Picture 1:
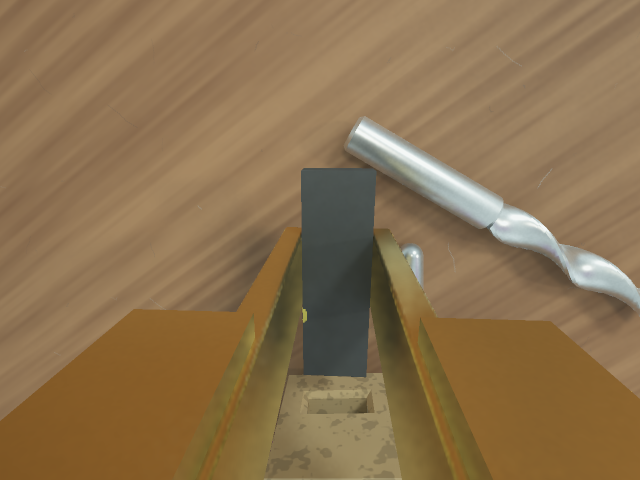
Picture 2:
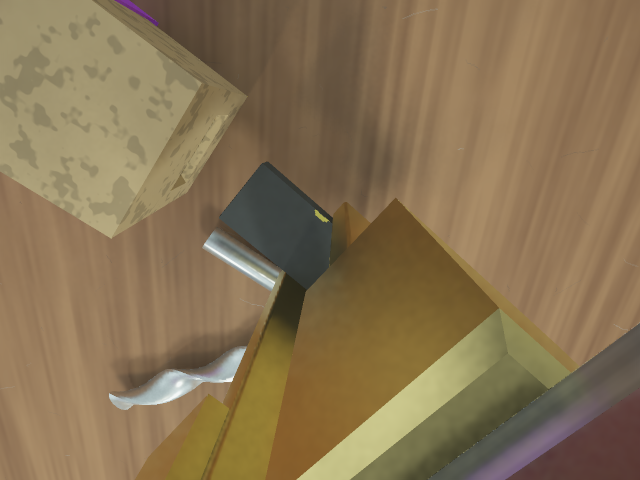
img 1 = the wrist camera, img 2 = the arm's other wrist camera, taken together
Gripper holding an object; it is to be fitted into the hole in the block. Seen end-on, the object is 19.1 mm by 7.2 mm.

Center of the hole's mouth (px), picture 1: (337, 401)
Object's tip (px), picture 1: (334, 368)
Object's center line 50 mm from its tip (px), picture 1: (337, 212)
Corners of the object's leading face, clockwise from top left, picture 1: (305, 360), (364, 362), (366, 377), (303, 375)
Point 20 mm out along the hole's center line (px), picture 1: (333, 346)
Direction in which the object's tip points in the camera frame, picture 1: [0.00, 0.96, 0.29]
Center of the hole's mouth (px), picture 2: (200, 152)
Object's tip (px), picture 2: (243, 188)
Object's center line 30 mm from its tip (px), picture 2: (326, 258)
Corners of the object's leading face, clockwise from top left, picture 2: (261, 162), (267, 160), (226, 212), (218, 217)
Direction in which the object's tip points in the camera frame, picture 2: [-0.75, -0.64, -0.15]
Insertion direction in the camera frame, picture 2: [-0.80, -0.56, -0.22]
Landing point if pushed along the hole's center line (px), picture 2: (193, 154)
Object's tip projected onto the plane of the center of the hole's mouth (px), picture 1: (337, 411)
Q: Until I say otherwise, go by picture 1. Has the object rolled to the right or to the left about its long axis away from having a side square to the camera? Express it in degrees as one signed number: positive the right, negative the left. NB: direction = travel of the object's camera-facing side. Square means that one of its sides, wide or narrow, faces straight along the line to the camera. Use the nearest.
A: 0.0
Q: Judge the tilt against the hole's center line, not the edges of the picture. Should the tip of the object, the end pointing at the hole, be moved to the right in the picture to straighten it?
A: Yes
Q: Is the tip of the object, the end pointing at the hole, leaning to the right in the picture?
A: No
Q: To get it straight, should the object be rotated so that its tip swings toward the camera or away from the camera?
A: Toward the camera
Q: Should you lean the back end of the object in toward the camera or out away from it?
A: away
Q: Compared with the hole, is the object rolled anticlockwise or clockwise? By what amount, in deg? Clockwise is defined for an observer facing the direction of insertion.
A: 0.0°
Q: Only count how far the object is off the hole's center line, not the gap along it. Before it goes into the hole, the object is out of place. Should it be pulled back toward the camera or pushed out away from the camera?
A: Pushed out
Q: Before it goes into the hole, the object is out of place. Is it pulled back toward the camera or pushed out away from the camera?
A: Pulled back
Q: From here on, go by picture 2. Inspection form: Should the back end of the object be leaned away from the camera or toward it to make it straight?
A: The back end should be leaned 3.9° away from the camera.
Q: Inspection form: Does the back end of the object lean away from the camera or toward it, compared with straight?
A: The back end leans 3.9° toward the camera.
